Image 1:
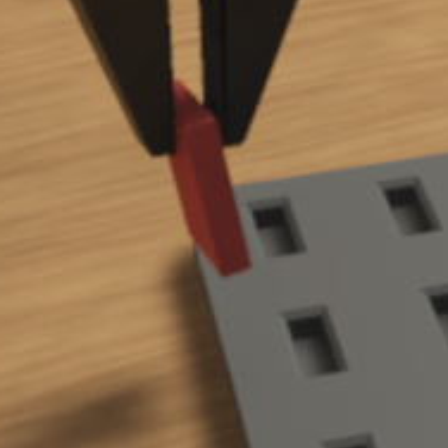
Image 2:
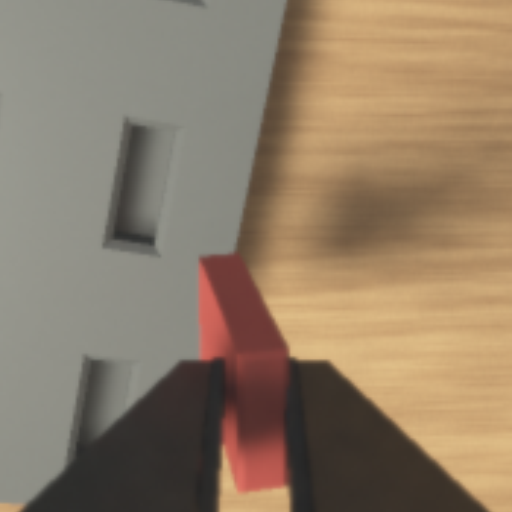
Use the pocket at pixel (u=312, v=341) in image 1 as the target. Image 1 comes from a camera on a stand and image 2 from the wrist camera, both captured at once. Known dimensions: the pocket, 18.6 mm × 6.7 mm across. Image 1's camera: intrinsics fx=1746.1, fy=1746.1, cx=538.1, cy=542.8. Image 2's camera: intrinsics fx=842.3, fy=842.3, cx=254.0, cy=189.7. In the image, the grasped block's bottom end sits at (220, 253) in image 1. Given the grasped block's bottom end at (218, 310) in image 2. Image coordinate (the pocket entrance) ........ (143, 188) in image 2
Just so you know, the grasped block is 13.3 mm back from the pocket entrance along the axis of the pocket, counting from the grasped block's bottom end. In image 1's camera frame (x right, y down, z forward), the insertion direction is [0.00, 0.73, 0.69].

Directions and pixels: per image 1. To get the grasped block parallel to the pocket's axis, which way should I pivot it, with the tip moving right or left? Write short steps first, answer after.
Tip at (220, 253)
30 mm back along its center line: (182, 103)
If it were straight, that would be at (198, 104)
The difference has a component of 16.5 px left
At about 5.99 px/mm, that's 16.5 / 5.99 = 2.8 mm
Its back end leans asin(2.8 / 30) = 5° that way, so its tip points right
Answer: left

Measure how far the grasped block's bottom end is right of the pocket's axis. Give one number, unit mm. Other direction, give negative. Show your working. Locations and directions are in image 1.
Tip at (220, 253), pocket at (312, 341)
Gap along the axis ≈ 13.3 mm
Pushed straight in, it lands at (229, 313)
Its miss has a component of 78.6 px left
Scale that way ≈ 5.47 px/mm
Offset = 78.6 / 5.47 = 14.4 mm
Answer: -14.4

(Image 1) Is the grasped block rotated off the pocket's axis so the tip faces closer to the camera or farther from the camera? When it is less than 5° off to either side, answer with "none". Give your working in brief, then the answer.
Tip at (220, 253)
30 mm back along its center line: (182, 103)
If it were straight, that would be at (198, 104)
The difference has a component of 2.5 px farther from the camera
At about 2.94 px/mm, that's 2.5 / 2.94 = 0.9 mm
Its back end leans asin(0.9 / 30) = 2° that way, so its tip points closer to the camera
Answer: none

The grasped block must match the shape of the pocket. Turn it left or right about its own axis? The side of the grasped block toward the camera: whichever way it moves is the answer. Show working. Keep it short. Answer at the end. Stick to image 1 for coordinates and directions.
Across its tip, its midline runs from (209, 257) to (232, 248)
Matched to the pocket, that would run from (208, 256) to (232, 250)
So it's rolled about 12° right
Answer: left

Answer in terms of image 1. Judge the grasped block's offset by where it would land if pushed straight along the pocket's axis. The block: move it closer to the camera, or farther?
Closer
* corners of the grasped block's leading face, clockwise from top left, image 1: (193, 237), (216, 229), (248, 269), (224, 278)
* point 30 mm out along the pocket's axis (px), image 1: (296, 199)
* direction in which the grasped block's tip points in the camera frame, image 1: [0.09, 0.73, 0.68]
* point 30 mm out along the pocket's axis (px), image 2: (143, 247)
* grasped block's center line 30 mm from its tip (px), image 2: (263, 423)
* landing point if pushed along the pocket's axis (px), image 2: (211, 278)

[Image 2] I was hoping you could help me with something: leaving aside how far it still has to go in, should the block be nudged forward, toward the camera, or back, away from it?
forward

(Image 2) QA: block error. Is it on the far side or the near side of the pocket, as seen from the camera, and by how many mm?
Far side, 16.2 mm
